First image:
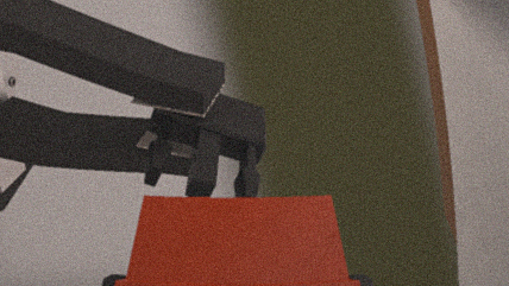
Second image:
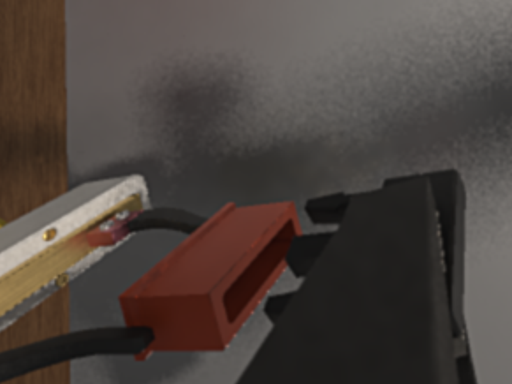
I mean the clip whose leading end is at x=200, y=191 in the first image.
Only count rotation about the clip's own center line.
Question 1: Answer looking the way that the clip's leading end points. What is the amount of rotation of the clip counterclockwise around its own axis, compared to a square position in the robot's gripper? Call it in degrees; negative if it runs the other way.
21

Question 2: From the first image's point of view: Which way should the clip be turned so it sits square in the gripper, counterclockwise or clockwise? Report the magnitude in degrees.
Counterclockwise, 21°
